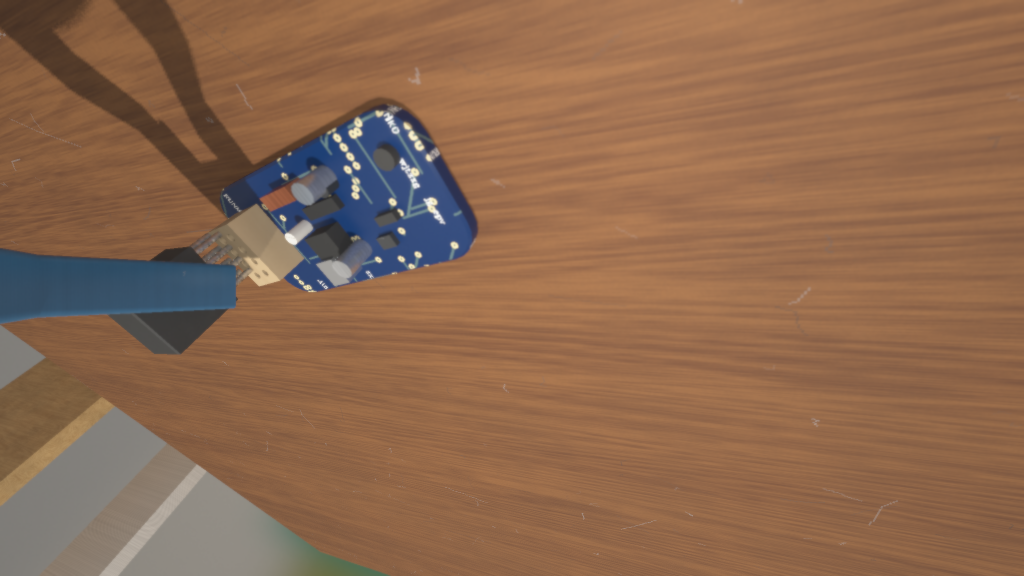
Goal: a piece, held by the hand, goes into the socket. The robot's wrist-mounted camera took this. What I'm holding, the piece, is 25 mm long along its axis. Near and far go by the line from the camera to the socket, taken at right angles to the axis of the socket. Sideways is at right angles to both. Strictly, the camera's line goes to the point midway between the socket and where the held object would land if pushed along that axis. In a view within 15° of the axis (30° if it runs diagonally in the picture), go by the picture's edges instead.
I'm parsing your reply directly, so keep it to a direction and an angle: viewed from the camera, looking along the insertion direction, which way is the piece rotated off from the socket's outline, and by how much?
clockwise 11°
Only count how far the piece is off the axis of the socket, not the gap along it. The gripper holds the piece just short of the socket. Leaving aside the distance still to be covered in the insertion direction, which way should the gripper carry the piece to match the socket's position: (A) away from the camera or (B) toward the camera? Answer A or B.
B
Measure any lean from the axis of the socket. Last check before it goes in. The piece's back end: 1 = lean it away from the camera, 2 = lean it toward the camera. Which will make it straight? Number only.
1
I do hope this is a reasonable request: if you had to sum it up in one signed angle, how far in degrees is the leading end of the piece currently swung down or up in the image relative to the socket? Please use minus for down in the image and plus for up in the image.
+2°
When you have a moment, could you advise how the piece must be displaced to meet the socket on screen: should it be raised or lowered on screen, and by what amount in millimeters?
Lowered, 2.6 mm
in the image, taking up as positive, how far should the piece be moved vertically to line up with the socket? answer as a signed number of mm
-2.6 mm
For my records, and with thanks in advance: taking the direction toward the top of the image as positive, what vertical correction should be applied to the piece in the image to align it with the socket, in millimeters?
-2.6 mm
